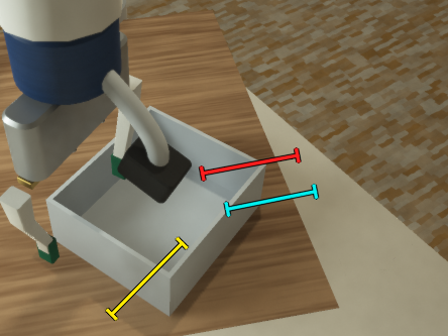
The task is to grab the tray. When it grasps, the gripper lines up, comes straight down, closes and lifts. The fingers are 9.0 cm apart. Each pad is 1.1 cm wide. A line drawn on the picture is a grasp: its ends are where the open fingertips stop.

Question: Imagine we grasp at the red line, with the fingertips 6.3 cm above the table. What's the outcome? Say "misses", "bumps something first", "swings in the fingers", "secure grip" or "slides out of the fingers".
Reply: misses
